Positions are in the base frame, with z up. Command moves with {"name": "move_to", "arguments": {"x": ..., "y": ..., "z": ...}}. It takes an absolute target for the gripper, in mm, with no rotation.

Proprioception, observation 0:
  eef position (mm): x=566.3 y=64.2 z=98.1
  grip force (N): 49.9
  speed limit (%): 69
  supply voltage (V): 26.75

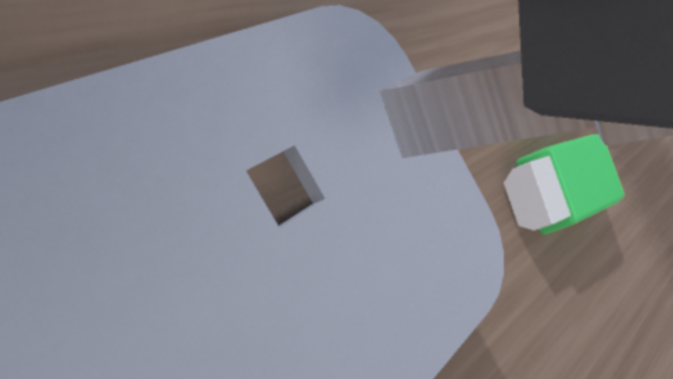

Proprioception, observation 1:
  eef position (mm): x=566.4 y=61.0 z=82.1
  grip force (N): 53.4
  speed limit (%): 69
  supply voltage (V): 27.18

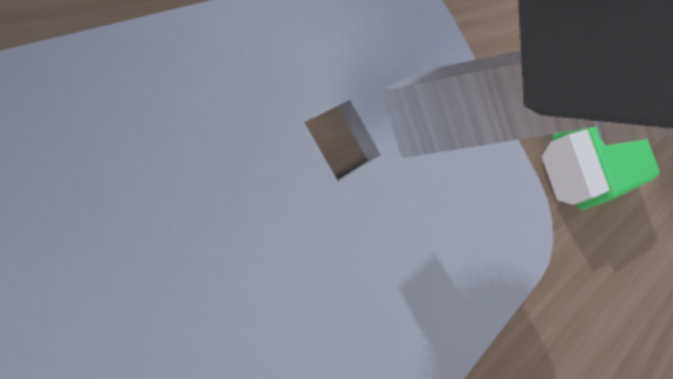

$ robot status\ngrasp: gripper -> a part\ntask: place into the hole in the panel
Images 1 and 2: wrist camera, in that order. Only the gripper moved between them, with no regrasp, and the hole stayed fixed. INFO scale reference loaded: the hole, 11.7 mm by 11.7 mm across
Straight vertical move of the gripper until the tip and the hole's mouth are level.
{"name": "move_to", "arguments": {"x": 566.4, "y": 61.0, "z": 64.9}}
